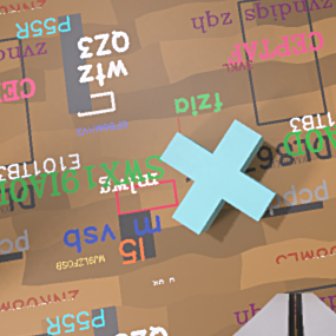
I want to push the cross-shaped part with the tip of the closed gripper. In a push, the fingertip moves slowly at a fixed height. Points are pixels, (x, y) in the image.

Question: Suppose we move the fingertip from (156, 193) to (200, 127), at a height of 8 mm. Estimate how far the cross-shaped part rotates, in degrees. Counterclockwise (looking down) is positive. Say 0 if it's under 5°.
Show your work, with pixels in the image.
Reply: In the image, it goes mostly up.
The center of mass is at (220, 176).
The push's line passes left of the center of mass.
Pushing up, left of the center of mass, turns it clockwise.
Answer: -44
